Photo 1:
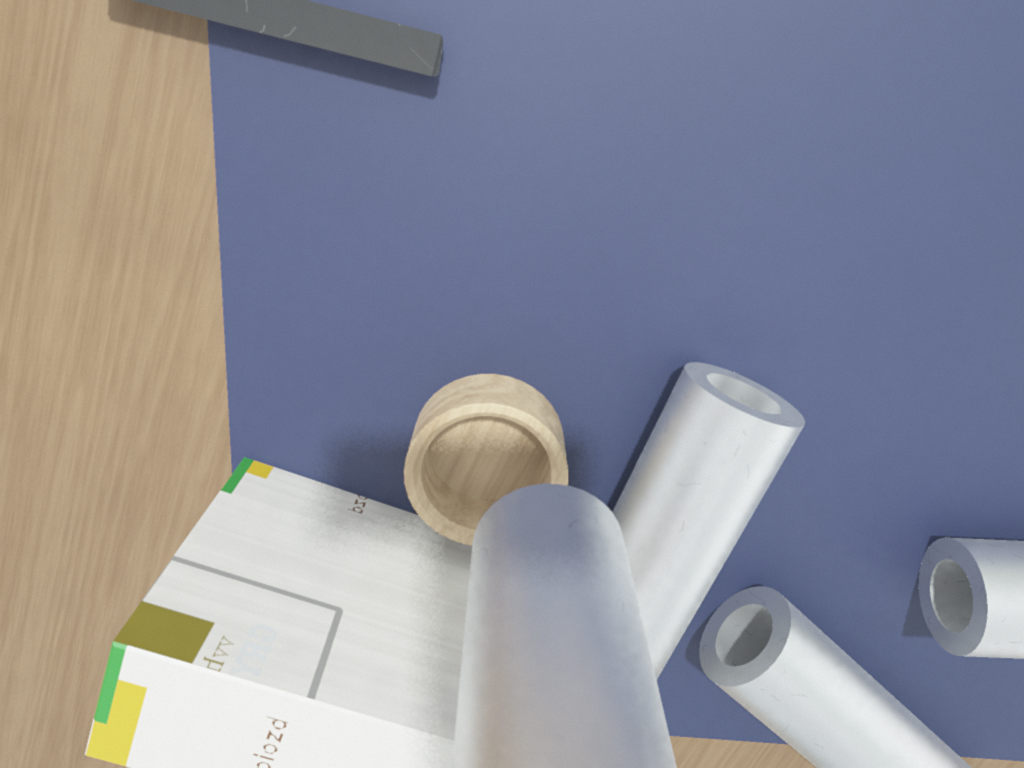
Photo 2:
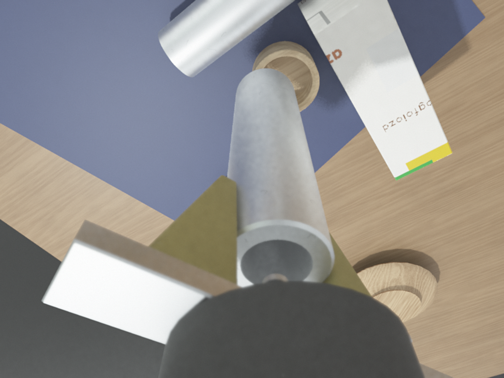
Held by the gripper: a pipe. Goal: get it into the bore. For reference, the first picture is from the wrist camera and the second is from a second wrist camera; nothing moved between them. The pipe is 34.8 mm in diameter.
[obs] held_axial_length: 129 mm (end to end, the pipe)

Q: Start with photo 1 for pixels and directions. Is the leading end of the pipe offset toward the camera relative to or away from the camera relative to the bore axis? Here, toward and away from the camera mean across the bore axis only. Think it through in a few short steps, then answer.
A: Photo 1: leading end at (548, 549), bore at (486, 478)
Photo 2: leading end at (265, 97), bore at (285, 84)
Let g be the gap along the axis, d the offset away from photo 1's camera, and s the offset to the right in photo 1
s ≈ 15.7 mm
In photo 1 it looks 15.1 mm out along the axis: 0.5 g + 0.86 d - 0.07 s = 15.1
In photo 2 it looks 4.7 mm out along the axis: 0.35 g - 0.63 d - 0.69 s = 4.7
Solving: g = 38.3 mm, d = -3.4 mm
Answer: toward
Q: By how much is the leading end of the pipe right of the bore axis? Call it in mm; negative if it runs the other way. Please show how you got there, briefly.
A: Leading end at (548, 549), bore at (486, 478)
Gap along the axis ≈ 38.0 mm
Pushed straight in, it lands at (542, 468)
Its miss has a component of 56.3 px right
Scale that way ≈ 3.59 px/mm
Offset = 56.3 / 3.59 = 15.7 mm
Answer: 15.7
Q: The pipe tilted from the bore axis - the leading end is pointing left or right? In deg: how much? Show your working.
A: Leading end at (548, 549)
50 mm back along its center line: (559, 725)
If it were straight, that would be at (559, 725)
The difference has a component of 0.0 px right
At about 5.96 px/mm, that's 0.0 / 5.96 = 0.0 mm
Its rear end leans asin(0.0 / 50) = 0° that way
Answer: 0°
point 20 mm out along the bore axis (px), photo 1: (483, 518)
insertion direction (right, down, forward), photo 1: [0.00, -0.37, 0.93]
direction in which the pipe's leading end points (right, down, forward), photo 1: [0.00, -0.37, 0.93]
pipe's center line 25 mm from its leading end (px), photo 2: (266, 116)
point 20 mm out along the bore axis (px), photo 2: (287, 95)
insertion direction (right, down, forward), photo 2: [0.00, -0.58, 0.81]
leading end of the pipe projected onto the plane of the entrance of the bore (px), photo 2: (264, 75)
